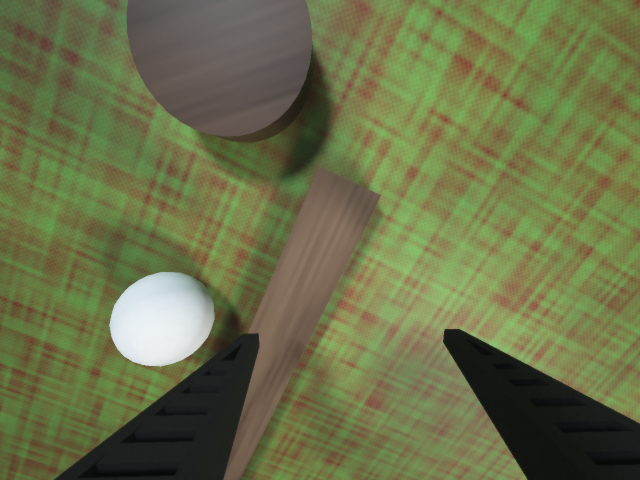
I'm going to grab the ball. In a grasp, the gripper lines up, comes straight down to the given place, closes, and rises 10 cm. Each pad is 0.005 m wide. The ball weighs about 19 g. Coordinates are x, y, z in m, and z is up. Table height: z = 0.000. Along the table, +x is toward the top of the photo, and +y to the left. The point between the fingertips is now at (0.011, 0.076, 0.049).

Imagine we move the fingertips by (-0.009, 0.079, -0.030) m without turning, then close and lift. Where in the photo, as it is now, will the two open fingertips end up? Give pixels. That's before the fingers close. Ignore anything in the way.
(94, 316) and (231, 313)

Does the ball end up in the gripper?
Yes.

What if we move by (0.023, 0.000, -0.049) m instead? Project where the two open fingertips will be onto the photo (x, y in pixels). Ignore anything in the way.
(277, 234) and (403, 232)

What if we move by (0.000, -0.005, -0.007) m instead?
(278, 328) and (450, 324)
